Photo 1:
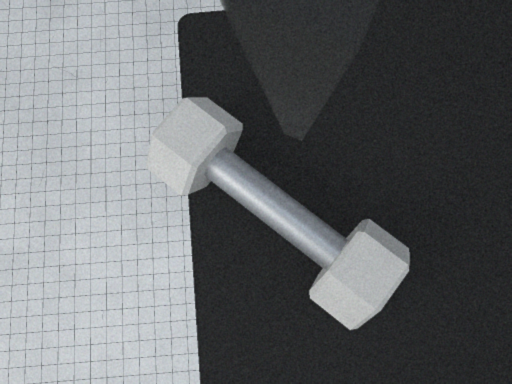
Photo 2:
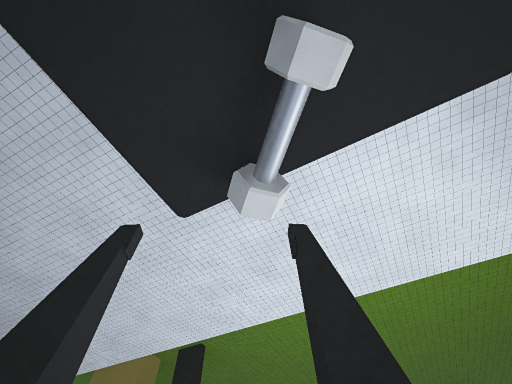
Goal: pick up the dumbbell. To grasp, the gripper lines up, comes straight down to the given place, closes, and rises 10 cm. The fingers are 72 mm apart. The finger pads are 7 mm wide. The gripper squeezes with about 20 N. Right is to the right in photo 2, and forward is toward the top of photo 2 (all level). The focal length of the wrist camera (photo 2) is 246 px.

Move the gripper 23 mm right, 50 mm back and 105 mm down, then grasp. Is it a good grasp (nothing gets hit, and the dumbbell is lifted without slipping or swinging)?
No.

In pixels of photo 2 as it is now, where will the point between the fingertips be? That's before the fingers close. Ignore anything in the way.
(256, 191)

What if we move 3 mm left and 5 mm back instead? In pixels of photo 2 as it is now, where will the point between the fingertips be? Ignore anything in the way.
(210, 235)

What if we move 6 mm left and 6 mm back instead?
(204, 238)
